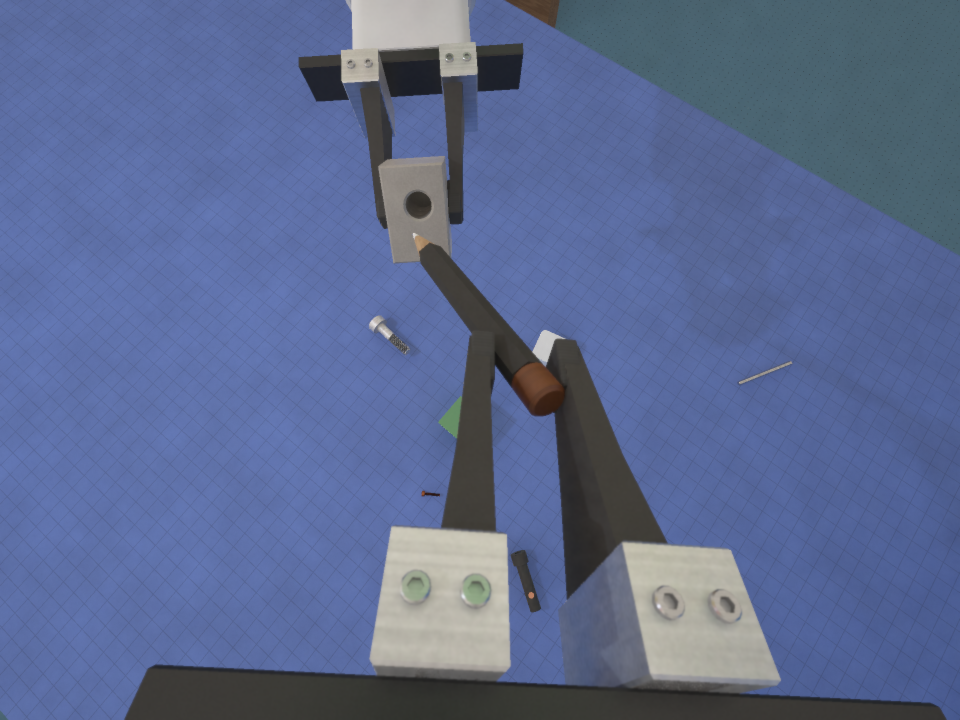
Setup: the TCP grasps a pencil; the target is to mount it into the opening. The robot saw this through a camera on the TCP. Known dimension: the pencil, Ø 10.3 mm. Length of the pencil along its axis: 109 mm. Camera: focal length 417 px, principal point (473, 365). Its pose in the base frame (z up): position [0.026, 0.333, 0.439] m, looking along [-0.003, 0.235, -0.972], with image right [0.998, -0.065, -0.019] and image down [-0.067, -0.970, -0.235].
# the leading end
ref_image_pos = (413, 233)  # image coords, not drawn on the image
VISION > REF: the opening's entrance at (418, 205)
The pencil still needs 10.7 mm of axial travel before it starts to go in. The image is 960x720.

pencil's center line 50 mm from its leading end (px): (457, 289)
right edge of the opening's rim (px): (431, 205)
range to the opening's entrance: 19.6 cm
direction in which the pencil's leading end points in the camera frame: [-0.40, -0.60, 0.69]
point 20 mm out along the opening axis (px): (414, 215)
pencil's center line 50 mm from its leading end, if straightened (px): (399, 273)
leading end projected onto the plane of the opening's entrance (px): (416, 227)
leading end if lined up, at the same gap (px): (416, 211)

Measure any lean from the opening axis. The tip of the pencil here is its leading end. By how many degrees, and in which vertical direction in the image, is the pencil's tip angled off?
8° up

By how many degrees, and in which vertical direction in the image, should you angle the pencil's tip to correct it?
8° down

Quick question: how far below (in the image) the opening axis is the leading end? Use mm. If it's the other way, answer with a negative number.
9.3

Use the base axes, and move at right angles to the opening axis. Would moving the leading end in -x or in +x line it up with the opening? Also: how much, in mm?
+x, 2.3 mm

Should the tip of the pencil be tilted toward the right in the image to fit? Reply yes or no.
yes

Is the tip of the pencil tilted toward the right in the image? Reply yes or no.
no

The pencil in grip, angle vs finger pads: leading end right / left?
left

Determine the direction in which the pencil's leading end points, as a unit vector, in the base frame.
[-0.36, 0.77, -0.53]

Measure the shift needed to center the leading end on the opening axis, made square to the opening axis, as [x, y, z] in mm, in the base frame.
[2.3, 6.5, 6.5]
